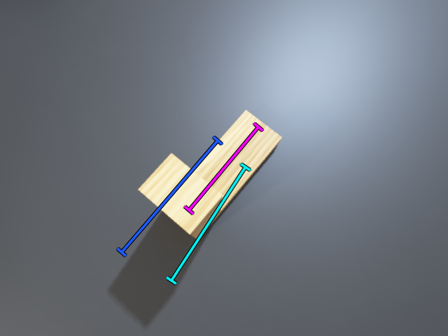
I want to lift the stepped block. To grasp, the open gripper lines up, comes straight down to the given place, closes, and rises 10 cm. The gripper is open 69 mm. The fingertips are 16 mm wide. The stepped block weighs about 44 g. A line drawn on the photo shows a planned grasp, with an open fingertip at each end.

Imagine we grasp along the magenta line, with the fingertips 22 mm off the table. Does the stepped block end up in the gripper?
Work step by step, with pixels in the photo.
Open fingertips: (188, 210) and (258, 127)
Way in: a finger hits the stepped block at (192, 208).
Answer: No.
